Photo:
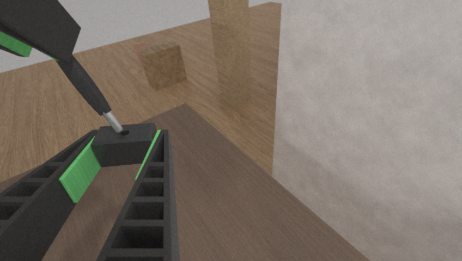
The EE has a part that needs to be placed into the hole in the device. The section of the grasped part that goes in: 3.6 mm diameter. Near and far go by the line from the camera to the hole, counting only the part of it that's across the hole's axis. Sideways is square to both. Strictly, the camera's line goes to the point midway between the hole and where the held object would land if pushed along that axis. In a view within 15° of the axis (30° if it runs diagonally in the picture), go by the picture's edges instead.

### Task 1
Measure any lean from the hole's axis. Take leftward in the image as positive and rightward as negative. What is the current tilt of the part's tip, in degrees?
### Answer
-15°
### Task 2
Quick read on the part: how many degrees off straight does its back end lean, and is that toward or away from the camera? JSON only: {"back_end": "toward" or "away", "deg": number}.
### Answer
{"back_end": "away", "deg": 19}
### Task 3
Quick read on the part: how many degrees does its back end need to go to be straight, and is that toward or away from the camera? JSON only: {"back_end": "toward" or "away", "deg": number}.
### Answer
{"back_end": "toward", "deg": 19}
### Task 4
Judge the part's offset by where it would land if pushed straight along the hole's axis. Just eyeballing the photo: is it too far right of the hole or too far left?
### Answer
It's too far left.
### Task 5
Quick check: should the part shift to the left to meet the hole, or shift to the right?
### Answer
It should shift to the right.
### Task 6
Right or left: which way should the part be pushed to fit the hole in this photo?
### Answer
It should be pushed to the right.
